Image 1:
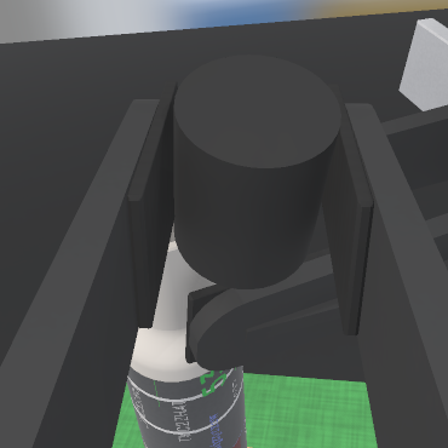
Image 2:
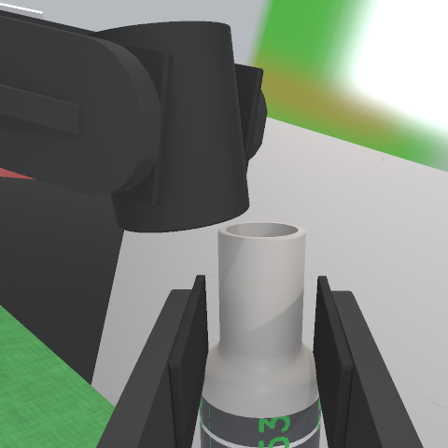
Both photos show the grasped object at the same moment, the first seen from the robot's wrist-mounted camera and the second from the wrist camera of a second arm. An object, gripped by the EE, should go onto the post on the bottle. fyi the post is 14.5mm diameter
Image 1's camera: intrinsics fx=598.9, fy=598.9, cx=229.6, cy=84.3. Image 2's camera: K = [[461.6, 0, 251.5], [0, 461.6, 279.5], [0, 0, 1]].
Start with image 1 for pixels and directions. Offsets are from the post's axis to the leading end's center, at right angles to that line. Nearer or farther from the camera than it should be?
nearer
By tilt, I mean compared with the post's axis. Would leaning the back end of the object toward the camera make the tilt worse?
Yes
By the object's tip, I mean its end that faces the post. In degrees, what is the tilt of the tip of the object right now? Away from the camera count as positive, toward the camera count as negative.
+5°
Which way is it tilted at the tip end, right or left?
left
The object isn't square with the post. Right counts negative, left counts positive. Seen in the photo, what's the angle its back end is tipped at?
-5°
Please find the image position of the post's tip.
x=160, y=213
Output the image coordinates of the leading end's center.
x=242, y=228
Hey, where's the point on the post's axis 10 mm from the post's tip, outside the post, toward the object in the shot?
x=152, y=165
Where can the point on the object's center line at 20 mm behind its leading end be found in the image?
x=255, y=124
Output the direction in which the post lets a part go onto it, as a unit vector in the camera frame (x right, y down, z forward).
[0.04, 0.81, 0.59]
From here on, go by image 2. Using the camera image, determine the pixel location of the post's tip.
x=261, y=229
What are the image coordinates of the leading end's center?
x=184, y=214
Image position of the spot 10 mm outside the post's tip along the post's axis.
x=262, y=166
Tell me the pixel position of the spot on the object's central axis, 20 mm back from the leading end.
x=159, y=62
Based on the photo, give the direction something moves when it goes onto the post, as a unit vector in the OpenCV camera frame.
[0.00, 0.95, 0.31]
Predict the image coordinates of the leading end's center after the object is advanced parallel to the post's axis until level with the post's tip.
x=185, y=240
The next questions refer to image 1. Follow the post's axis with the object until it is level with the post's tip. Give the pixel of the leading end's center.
x=243, y=246
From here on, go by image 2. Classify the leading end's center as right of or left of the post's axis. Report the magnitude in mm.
Left, 11.8 mm
